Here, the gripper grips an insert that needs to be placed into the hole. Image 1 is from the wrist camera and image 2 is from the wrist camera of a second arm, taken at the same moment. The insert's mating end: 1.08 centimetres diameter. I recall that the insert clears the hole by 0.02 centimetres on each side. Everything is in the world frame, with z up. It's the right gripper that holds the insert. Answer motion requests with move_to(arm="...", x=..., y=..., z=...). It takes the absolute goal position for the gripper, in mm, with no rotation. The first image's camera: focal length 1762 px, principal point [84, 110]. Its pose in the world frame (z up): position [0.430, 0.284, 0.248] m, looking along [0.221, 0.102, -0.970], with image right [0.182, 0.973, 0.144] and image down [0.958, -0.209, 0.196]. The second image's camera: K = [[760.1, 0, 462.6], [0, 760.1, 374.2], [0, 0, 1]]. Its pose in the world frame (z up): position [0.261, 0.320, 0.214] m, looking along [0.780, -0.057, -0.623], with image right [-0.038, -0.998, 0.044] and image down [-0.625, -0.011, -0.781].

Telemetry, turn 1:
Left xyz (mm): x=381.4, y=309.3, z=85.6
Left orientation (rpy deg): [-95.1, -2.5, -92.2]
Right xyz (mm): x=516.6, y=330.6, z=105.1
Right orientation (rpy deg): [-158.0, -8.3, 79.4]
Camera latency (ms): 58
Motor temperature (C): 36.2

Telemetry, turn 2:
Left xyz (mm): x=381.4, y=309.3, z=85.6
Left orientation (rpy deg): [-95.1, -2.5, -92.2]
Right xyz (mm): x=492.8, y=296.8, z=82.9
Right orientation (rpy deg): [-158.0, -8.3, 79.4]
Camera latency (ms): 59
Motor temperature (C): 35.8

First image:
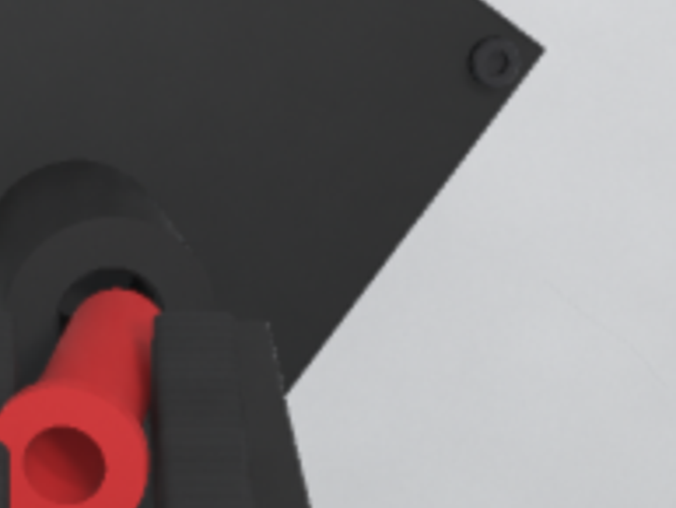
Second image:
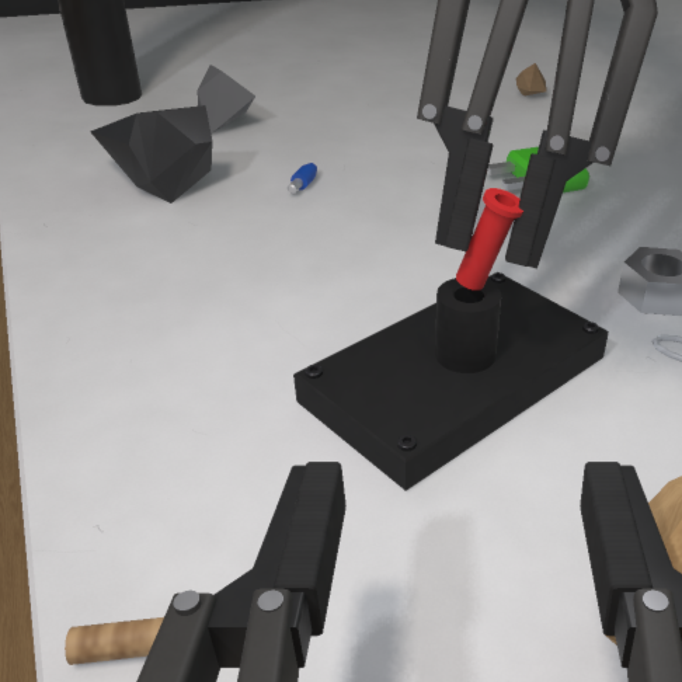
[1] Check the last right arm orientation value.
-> [-158.0, -8.3, 79.4]
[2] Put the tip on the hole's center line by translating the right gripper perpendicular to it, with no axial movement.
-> move_to(arm="right", x=492.7, y=296.8, z=82.9)
